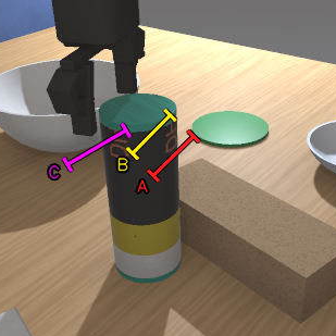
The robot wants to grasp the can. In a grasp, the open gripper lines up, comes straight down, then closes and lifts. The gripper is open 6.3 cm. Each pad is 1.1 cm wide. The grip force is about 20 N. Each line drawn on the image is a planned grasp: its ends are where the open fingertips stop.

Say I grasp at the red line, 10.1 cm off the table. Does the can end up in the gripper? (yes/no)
no
